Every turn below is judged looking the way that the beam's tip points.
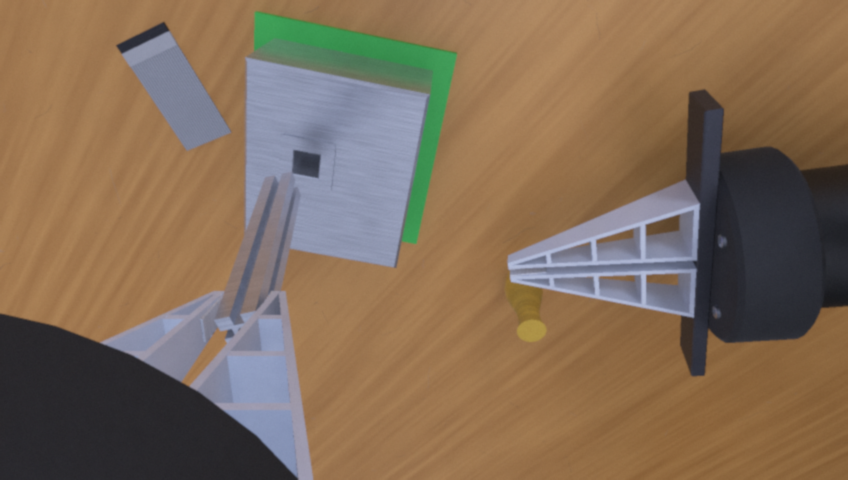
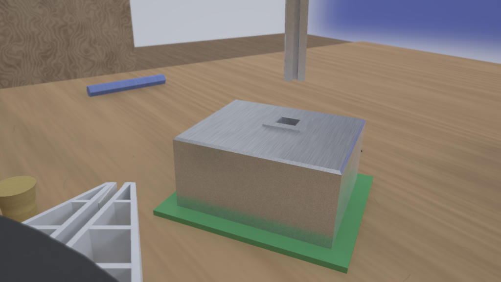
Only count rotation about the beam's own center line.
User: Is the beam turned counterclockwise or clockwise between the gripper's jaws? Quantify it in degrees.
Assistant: Counterclockwise, 10.9 degrees

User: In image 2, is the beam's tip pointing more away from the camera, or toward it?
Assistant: Away

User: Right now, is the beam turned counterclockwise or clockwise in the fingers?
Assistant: Counterclockwise
